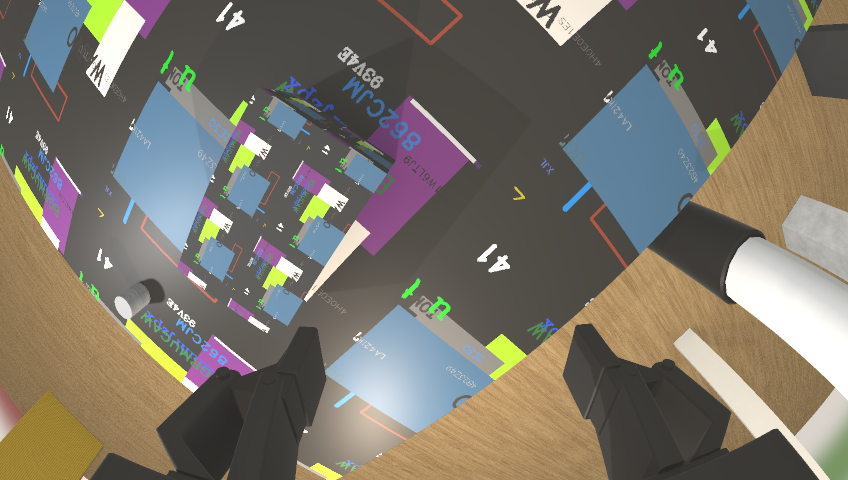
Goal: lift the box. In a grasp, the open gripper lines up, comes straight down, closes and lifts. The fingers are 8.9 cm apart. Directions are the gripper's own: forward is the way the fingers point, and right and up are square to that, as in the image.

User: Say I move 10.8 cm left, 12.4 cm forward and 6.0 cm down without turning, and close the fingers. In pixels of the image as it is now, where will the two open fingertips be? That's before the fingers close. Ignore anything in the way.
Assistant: (242, 309) and (347, 315)

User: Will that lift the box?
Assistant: No.

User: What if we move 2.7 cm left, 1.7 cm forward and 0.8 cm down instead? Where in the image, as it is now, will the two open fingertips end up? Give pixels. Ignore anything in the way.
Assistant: (275, 341) and (488, 346)

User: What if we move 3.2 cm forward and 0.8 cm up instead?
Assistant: (338, 293) and (545, 293)
